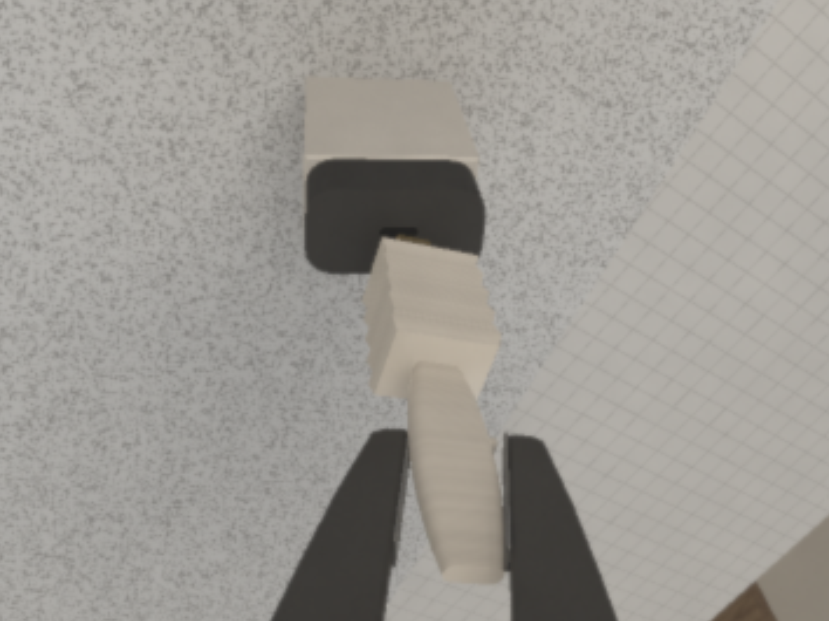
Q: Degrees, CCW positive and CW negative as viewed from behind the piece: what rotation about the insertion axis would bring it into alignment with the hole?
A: 13°

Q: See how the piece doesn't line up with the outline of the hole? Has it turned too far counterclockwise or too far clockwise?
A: clockwise

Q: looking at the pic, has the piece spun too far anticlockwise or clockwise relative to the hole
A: clockwise

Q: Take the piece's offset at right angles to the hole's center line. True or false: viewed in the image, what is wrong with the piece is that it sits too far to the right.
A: True

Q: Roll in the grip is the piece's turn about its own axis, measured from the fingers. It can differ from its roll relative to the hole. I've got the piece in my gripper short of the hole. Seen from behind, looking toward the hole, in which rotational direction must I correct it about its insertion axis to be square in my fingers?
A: Counter-clockwise

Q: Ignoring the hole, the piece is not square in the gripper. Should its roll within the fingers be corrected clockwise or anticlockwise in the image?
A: Anticlockwise
